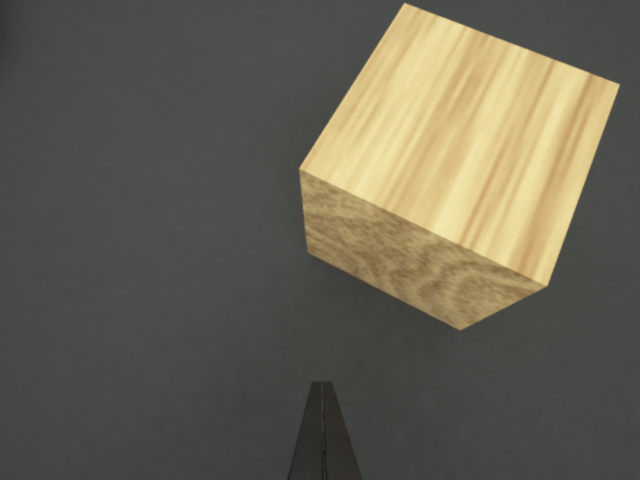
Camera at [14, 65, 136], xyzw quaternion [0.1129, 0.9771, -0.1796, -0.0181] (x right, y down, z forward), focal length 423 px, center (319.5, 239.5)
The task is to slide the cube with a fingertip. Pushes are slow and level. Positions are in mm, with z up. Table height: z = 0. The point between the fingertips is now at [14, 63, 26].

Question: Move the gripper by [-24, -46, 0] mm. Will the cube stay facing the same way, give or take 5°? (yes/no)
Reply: no
